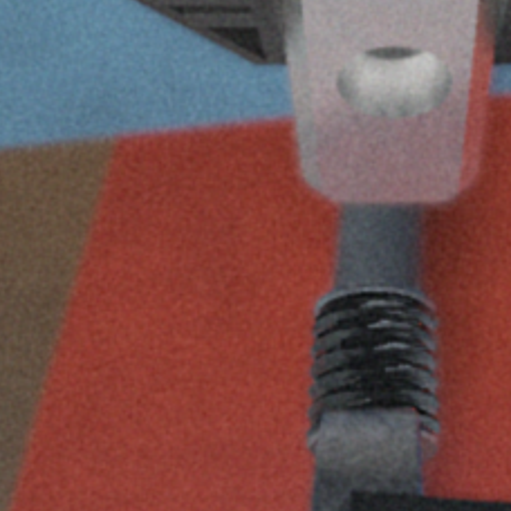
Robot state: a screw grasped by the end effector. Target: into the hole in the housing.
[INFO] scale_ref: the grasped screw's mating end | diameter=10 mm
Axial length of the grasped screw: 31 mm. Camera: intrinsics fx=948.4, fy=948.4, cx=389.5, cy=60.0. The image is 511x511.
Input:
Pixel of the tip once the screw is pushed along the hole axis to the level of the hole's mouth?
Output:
(377, 80)

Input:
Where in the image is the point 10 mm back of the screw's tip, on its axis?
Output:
(373, 439)

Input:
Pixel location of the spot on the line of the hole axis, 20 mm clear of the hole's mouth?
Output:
(395, 278)

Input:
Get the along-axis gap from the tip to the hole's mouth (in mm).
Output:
22.8

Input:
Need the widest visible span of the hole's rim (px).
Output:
115

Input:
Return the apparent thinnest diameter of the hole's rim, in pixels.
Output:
72

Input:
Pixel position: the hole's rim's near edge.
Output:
(395, 46)

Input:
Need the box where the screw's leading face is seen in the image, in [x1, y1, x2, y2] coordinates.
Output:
[313, 279, 436, 333]

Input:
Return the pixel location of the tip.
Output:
(375, 308)

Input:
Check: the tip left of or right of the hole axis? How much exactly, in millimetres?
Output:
1.6 mm left

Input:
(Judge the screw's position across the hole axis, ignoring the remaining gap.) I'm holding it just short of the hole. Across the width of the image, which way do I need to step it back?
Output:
To the right.

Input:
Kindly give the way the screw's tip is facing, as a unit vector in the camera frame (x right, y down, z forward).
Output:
[0.00, -0.77, 0.64]

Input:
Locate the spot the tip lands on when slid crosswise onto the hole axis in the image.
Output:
(395, 311)

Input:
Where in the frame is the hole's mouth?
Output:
(394, 84)
